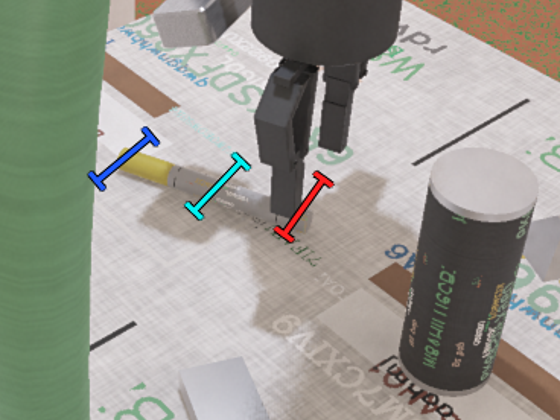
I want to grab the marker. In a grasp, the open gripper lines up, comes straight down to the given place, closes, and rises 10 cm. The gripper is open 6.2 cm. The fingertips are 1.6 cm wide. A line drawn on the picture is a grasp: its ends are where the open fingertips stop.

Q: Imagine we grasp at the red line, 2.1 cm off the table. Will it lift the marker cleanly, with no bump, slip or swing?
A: No.
